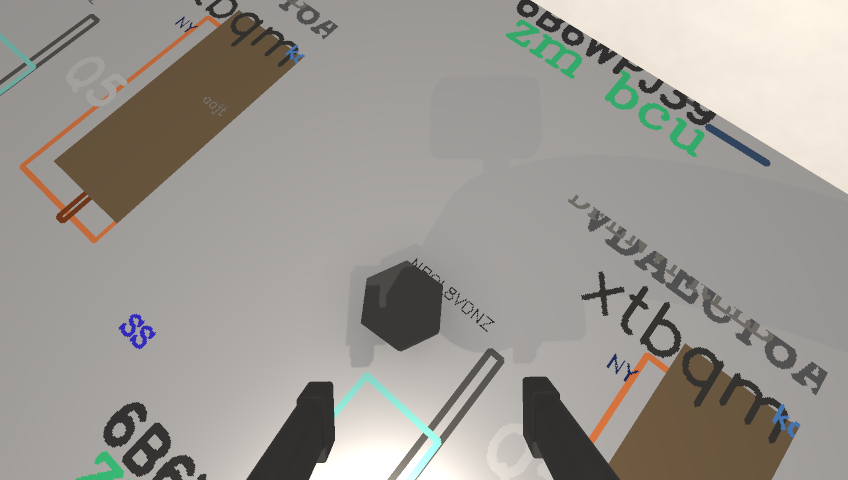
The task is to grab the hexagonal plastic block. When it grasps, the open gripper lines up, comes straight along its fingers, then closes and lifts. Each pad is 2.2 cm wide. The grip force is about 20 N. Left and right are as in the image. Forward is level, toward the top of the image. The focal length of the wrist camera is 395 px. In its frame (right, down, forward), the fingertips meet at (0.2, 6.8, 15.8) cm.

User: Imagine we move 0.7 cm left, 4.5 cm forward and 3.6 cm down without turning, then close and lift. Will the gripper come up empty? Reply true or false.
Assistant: false

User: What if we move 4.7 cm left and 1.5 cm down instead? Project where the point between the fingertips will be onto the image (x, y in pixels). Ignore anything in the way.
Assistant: (321, 405)

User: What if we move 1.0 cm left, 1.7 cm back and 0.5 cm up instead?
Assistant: (401, 461)

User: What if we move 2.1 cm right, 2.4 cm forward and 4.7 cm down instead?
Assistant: (468, 350)

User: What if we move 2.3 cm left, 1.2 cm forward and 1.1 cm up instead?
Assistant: (368, 378)
